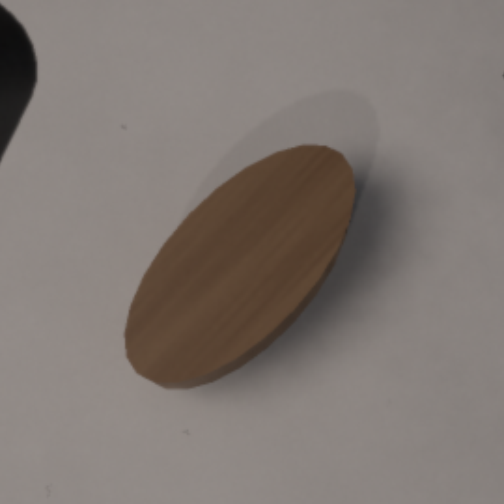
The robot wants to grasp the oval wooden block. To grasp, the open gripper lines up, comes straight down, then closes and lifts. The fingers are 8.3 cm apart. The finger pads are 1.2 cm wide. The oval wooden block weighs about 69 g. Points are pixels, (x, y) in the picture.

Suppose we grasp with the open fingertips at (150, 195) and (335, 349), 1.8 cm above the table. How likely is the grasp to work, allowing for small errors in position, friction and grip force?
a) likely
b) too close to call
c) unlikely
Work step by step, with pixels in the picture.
Way in: clear.
The fingers overlap it by 1.3 cm from their tips.
Width at the pads: 4.6 cm
Once gripped, the pads press on it head-on.
Weight: about 69 g
Center of mass: (243, 270), 0.1 cm horizontally from the middle of where it's gripped
The pads can hold that.
Answer: a
